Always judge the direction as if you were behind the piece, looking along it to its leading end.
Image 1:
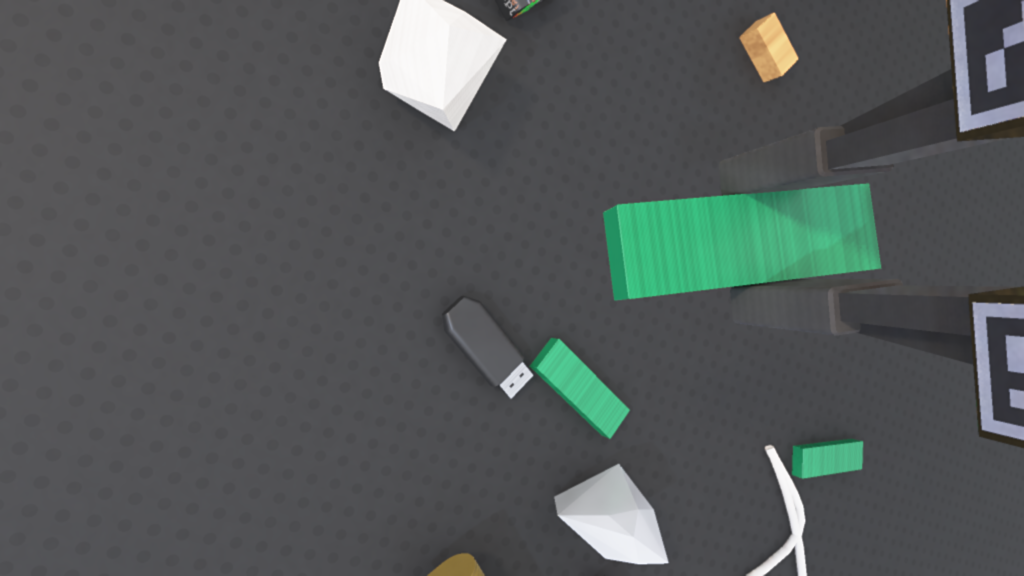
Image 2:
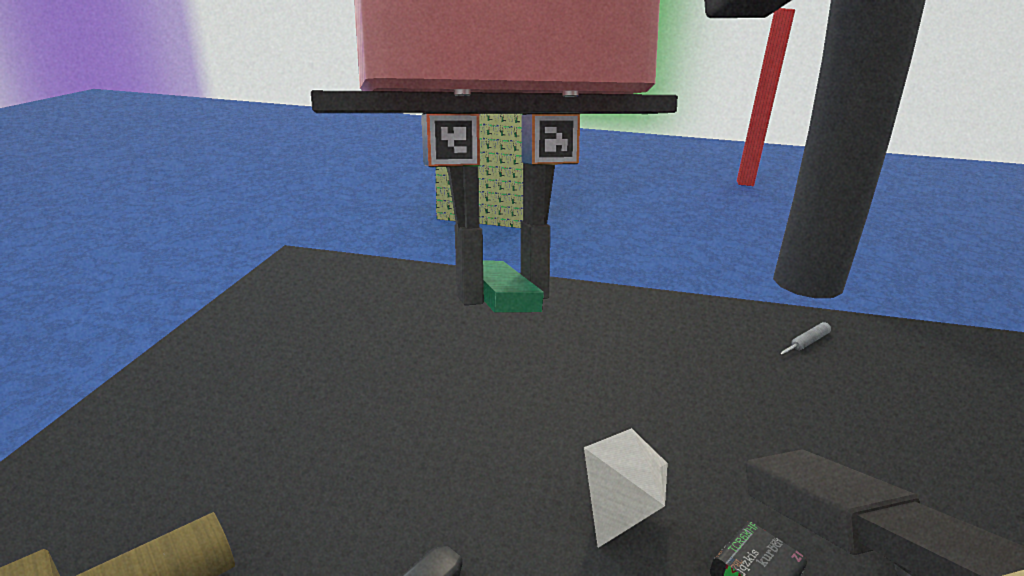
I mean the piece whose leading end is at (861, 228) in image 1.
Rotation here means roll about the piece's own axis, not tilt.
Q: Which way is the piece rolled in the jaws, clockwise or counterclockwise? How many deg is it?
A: counterclockwise, 4°
